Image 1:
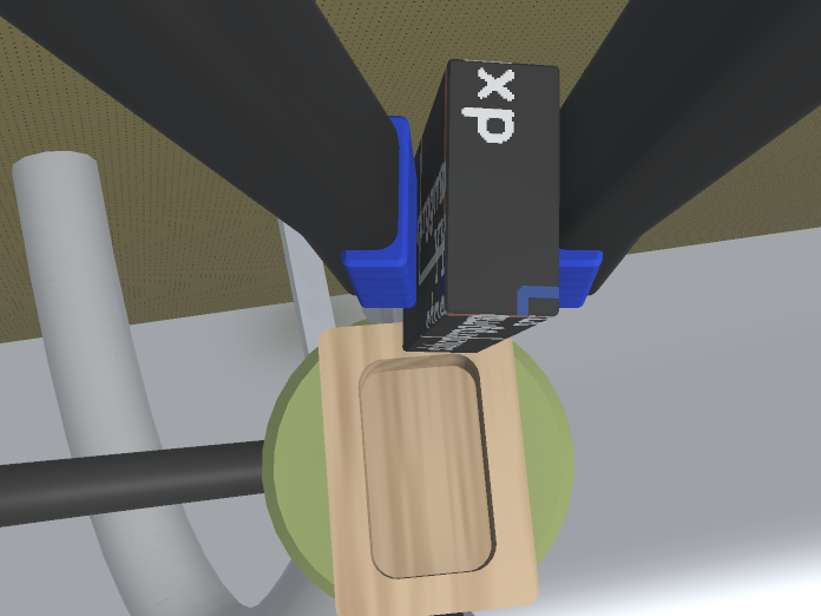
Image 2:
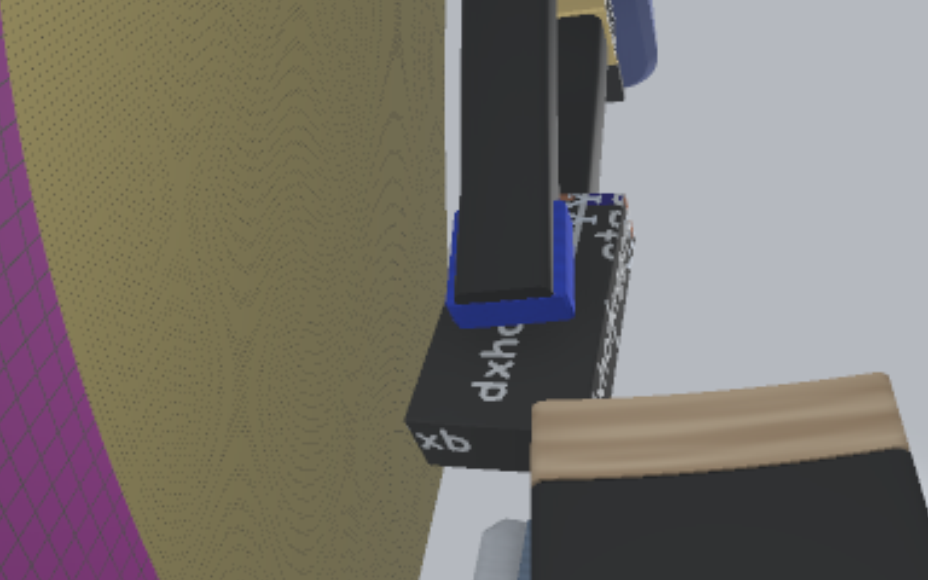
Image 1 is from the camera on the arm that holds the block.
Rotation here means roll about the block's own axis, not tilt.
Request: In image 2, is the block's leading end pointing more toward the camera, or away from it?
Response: toward

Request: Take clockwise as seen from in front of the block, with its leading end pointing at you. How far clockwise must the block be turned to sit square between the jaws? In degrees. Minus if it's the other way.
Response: +1

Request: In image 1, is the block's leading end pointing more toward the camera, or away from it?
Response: away
